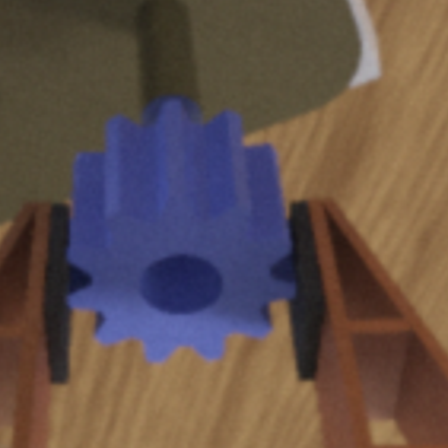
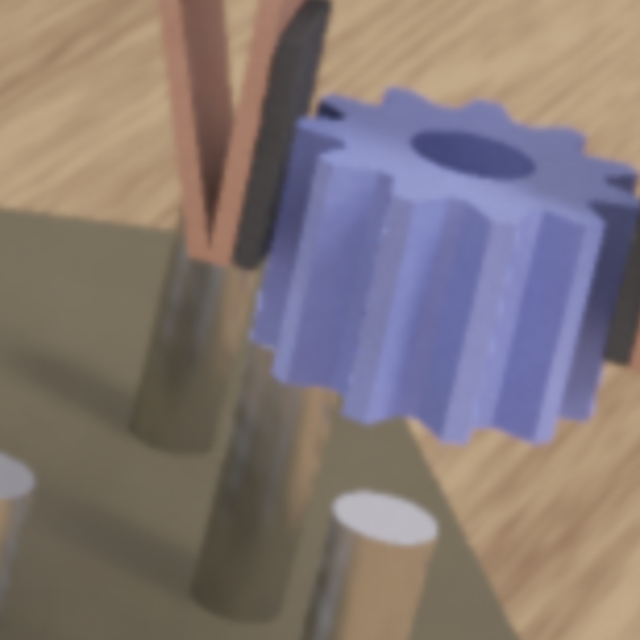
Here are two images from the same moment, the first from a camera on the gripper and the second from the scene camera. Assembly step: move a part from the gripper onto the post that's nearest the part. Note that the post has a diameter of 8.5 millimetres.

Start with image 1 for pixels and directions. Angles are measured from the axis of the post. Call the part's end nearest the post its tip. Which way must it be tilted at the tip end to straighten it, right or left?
left
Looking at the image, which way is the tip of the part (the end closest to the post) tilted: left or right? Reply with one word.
right
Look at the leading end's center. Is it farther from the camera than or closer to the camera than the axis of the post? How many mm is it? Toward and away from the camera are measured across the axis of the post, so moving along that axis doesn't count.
0.7 mm farther
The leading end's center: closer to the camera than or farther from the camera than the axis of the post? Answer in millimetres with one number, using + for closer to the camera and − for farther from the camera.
-0.7
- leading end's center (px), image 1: (176,188)
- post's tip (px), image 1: (171,120)
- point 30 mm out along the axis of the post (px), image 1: (185,270)
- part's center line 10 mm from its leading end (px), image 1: (179,239)
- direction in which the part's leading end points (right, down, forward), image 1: [-0.02, -0.69, 0.73]
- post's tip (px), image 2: (385,518)
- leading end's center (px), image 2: (423,368)
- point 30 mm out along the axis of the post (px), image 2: (476,175)
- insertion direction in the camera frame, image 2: [-0.22, 0.89, 0.41]
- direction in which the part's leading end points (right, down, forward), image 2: [-0.19, 0.89, 0.40]
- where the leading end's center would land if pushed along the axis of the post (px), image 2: (382,521)
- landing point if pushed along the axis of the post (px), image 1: (170,124)
